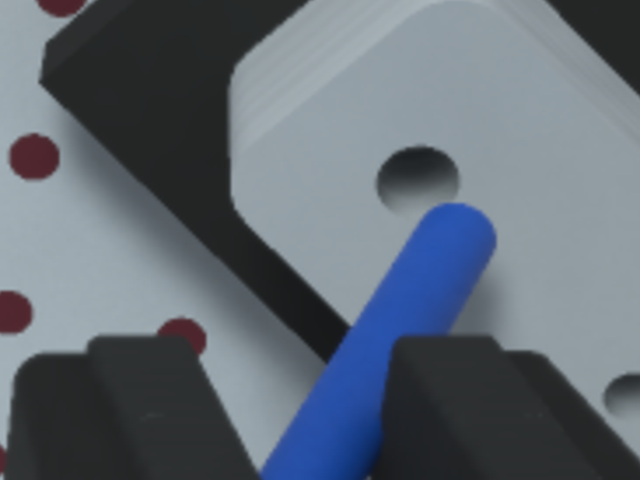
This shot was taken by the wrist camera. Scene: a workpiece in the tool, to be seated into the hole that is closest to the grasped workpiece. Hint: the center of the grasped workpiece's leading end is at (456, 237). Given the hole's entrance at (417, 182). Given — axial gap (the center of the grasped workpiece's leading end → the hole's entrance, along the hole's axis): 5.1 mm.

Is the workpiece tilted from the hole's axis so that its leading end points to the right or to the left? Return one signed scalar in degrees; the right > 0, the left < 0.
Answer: +15

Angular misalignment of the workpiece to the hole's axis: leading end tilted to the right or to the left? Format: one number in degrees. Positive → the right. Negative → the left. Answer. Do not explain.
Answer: +15

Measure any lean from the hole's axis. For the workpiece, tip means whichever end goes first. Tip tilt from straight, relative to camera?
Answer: 5° away from the camera.

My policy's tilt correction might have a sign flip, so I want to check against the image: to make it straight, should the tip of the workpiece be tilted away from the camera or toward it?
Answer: The tip should be tilted toward the camera.

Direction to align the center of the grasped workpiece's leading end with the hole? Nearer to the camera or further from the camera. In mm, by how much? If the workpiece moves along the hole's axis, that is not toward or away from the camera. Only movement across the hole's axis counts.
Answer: 3.1 mm nearer

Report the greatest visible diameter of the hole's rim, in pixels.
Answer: 84

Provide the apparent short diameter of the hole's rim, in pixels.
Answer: 72

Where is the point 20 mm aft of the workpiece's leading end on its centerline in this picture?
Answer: (399, 332)

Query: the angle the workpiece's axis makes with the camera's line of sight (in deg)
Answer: 24

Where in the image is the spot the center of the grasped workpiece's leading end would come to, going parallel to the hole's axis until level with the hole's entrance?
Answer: (451, 212)

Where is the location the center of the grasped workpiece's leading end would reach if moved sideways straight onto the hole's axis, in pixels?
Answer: (422, 207)

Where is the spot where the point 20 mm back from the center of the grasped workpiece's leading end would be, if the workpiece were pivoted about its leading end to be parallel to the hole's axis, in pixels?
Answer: (478, 346)

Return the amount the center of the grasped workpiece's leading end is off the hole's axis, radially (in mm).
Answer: 3.8
